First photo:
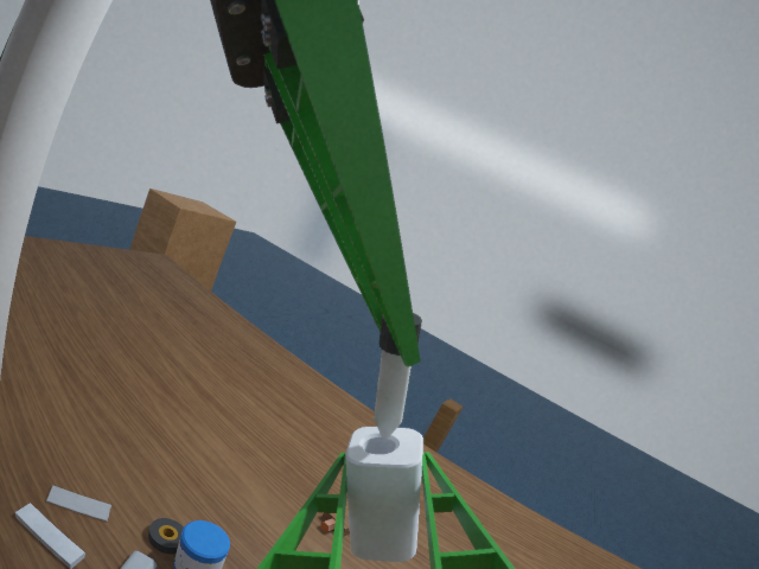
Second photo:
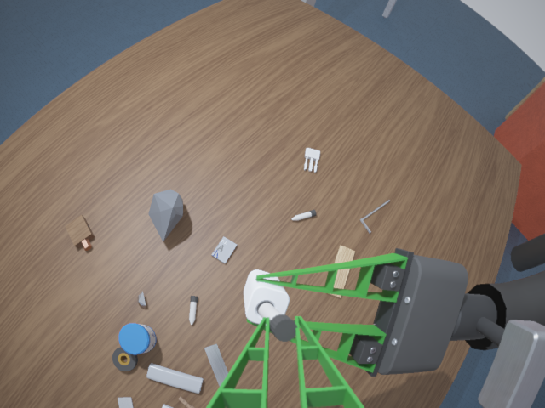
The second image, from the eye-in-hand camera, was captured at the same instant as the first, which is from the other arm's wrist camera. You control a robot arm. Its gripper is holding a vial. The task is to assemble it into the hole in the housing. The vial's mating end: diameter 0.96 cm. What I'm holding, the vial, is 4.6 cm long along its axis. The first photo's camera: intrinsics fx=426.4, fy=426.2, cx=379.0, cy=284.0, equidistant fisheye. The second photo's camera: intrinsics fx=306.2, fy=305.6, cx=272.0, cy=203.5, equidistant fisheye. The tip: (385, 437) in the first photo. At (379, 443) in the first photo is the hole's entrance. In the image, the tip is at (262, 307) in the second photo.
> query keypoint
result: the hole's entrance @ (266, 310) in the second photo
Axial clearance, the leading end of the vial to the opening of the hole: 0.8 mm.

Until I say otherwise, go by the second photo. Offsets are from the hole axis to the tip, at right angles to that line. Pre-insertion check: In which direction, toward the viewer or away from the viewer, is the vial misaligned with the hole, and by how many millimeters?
Toward the viewer, 2.9 mm
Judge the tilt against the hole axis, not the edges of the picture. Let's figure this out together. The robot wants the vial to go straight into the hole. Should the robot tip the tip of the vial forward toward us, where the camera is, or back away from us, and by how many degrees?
Forward toward us, 1.9 degrees.
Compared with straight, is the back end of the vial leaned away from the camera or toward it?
Toward the camera
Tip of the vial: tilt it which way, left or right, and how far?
9.7° to the right
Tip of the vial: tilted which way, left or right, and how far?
9.7° to the left
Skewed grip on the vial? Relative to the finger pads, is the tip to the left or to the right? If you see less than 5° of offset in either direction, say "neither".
left
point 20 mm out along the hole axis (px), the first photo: (379, 392)
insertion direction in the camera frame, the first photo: [0.00, 0.98, 0.21]
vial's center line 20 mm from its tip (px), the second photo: (271, 316)
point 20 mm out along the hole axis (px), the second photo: (269, 322)
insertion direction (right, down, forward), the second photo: [-0.12, -0.01, 0.99]
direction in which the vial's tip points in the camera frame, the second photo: [-0.27, 0.07, 0.96]
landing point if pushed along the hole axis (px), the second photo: (262, 306)
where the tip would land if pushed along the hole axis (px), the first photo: (385, 439)
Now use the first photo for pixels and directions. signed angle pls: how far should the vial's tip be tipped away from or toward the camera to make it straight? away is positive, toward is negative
-7.8°
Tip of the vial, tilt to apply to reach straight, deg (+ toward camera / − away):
7.8°
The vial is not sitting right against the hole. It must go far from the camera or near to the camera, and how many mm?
Near to the camera, by 2.6 mm.
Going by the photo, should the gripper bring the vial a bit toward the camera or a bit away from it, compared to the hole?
A bit toward the camera, 2.6 mm.
